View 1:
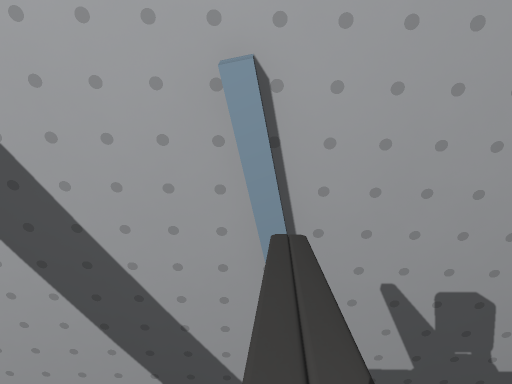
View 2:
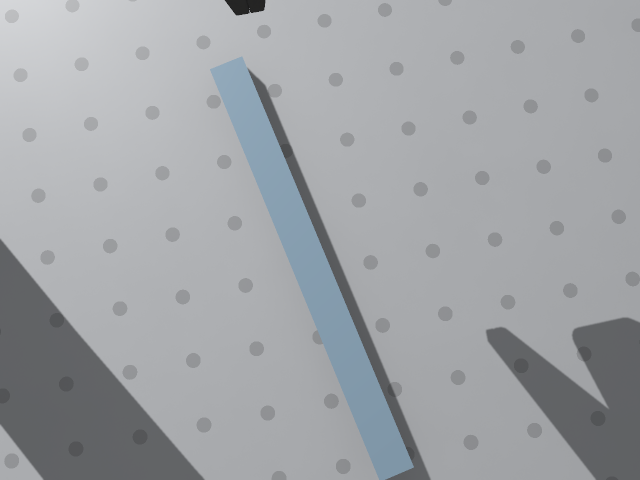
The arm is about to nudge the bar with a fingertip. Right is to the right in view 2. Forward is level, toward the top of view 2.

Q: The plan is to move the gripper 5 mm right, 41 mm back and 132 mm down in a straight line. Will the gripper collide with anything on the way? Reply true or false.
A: true
